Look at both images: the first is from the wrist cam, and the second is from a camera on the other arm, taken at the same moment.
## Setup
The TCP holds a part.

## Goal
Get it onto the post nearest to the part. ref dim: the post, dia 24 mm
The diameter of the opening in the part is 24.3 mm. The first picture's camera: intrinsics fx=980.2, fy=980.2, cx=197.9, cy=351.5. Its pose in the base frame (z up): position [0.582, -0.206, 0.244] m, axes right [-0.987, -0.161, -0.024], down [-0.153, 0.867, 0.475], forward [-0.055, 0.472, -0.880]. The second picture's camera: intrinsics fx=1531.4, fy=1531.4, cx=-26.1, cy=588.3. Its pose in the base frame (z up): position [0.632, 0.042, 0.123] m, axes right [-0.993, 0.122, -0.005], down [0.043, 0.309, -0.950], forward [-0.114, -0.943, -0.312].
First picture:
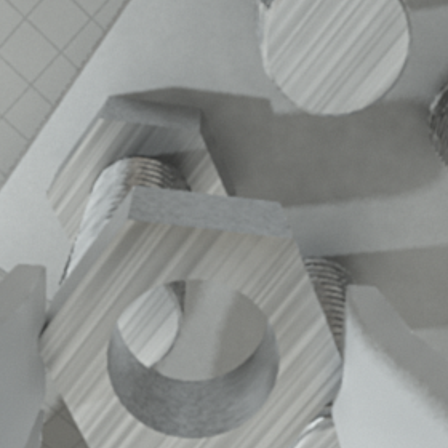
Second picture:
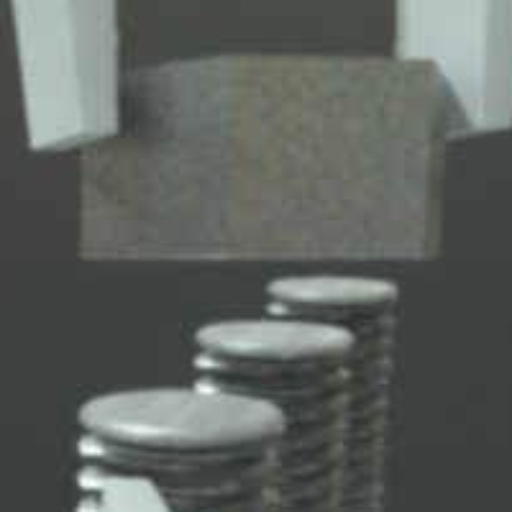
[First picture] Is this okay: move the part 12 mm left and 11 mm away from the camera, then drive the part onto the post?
No. Tilt the part's tail end 6° away from the camera, pivoting on its leading end. Then make that move, and slide it straight on.
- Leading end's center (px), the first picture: (192,311)
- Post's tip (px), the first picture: (116,320)
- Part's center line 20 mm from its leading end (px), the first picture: (193,360)
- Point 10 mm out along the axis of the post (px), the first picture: (111,346)
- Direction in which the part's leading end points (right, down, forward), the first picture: [-0.01, -0.38, 0.92]
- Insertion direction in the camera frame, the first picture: [0.02, -0.47, 0.88]
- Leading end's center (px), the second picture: (263,258)
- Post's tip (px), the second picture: (181,408)
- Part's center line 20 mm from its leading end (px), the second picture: (269,82)
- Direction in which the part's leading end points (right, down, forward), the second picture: [0.00, 0.98, 0.21]
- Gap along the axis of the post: 15 mm
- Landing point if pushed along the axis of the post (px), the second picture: (256,387)
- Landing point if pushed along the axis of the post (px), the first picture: (195,272)
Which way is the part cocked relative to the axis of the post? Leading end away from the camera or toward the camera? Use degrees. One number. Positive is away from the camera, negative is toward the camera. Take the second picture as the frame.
-6
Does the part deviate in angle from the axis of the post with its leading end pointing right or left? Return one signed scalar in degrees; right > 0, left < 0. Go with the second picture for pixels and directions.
1
